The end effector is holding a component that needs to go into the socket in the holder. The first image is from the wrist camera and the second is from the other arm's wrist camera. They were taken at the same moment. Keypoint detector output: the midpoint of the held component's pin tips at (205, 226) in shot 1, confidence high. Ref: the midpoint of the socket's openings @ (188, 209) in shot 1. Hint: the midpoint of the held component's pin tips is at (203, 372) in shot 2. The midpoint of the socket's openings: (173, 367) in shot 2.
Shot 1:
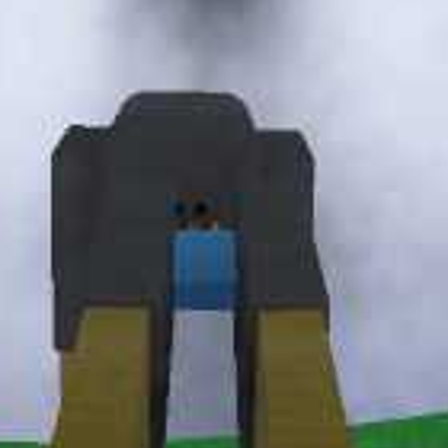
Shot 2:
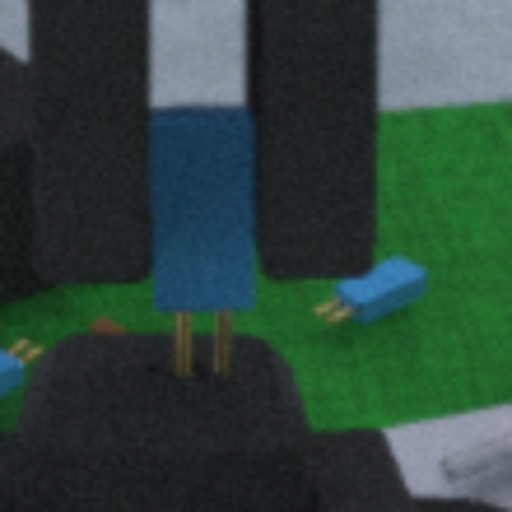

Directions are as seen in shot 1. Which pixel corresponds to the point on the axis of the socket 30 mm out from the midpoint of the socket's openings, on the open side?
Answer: (186, 268)

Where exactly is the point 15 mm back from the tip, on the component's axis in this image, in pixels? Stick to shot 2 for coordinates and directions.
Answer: (202, 203)

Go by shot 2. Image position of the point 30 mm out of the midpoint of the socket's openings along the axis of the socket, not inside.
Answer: (174, 15)

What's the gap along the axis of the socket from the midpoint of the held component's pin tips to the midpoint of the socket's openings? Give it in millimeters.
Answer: 0.3 mm

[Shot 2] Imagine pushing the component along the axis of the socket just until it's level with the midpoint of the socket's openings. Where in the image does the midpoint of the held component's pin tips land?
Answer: (203, 375)

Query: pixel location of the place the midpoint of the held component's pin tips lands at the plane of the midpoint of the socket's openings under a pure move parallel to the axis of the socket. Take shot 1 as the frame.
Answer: (205, 225)

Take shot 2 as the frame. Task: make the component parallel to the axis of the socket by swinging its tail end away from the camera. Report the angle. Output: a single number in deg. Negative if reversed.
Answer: 8.9

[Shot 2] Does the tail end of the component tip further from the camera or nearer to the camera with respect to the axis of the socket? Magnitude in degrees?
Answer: 8.9° nearer

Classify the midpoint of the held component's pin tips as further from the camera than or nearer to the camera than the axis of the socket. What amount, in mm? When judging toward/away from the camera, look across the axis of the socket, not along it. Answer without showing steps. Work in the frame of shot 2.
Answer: 2.4 mm nearer

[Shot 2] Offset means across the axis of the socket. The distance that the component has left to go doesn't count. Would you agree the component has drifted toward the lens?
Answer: Yes

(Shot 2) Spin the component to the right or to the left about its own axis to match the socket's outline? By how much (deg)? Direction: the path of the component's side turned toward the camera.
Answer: 0.0°

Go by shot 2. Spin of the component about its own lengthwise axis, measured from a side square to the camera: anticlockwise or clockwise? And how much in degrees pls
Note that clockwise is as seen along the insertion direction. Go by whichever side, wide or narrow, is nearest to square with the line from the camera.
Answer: Unclear from this view: somewhere between 23.0° clockwise and 14.0° anticlockwise. A closer look or another angle would help.

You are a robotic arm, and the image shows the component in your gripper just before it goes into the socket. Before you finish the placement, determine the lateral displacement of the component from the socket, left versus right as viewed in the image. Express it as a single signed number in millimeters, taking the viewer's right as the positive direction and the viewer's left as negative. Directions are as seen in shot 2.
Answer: +2.5 mm

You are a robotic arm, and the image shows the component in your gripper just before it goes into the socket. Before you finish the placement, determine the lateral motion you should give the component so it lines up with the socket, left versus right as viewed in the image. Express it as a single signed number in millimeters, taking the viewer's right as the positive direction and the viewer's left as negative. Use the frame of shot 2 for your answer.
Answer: -2.5 mm
